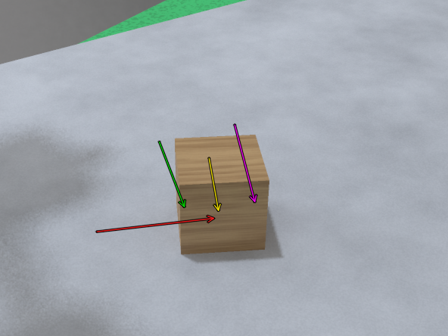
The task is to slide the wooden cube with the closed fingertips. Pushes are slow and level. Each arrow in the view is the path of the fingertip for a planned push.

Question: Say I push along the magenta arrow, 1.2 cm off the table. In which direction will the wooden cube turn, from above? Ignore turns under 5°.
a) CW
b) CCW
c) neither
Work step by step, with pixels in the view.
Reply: The push goes from (234, 124) to (254, 201).
In the view, it goes mostly down.
The center of mass is at (219, 193). Projected to the push's height, it's at (219, 202).
The push's line passes right of the center of mass.
Pushing down, right of the center of mass, turns it clockwise.
Answer: a
